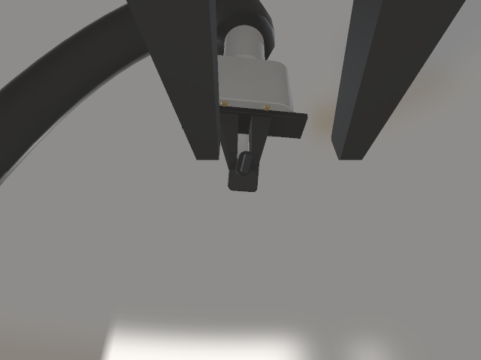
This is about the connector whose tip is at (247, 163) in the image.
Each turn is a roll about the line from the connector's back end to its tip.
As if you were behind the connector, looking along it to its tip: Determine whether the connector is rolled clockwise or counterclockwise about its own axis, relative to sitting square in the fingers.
counterclockwise
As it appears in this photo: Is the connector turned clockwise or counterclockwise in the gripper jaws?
clockwise
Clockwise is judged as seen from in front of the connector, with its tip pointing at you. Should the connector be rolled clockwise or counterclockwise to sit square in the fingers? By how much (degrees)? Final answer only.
counterclockwise, 10 degrees
